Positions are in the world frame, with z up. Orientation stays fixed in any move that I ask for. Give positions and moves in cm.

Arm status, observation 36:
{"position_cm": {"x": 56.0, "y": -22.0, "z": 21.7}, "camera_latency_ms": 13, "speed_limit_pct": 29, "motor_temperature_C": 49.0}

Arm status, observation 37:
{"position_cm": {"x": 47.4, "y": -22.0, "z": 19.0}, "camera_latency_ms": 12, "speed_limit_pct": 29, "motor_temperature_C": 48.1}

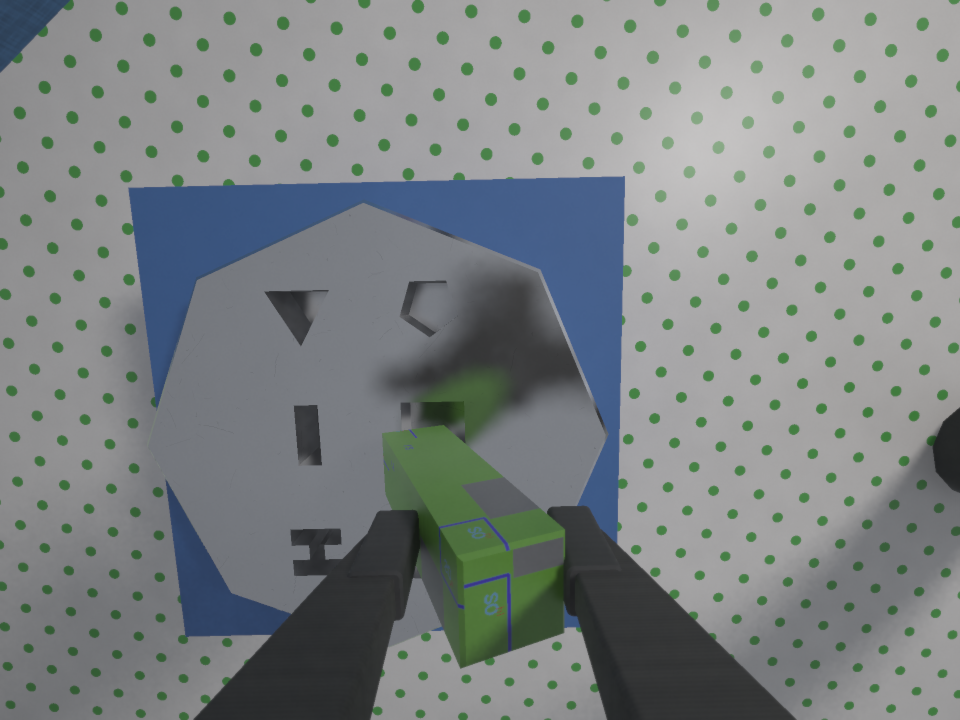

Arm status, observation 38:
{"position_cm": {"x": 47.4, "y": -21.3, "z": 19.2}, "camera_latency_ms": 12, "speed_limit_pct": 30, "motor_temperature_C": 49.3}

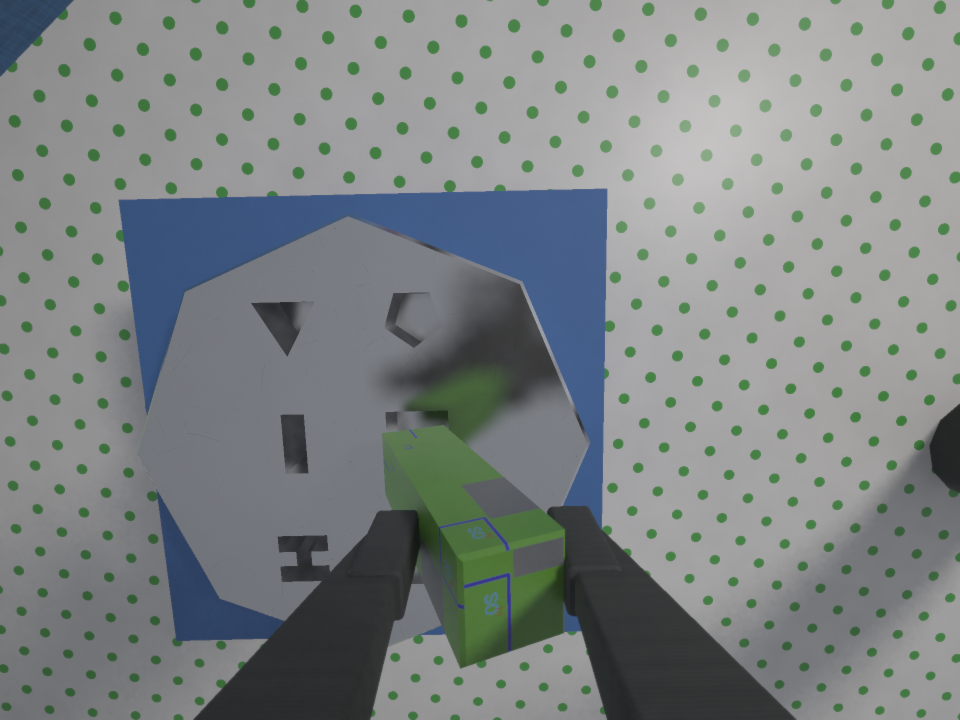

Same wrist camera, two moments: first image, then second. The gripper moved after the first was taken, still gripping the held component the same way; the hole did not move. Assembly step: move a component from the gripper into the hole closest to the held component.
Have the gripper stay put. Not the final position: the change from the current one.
{"x": 0.0, "y": 0.0, "z": 0.0}
